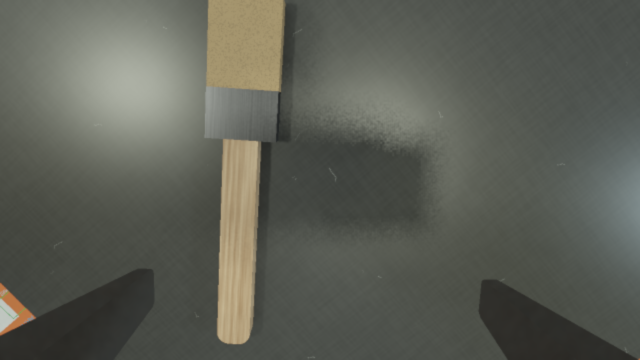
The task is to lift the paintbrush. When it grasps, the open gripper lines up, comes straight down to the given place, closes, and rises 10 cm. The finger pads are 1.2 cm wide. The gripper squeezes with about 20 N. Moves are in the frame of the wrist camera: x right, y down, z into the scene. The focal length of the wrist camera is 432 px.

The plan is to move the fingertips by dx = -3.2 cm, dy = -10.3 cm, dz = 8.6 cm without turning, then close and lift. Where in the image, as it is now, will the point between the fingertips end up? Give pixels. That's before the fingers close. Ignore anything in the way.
(256, 45)

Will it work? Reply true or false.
true
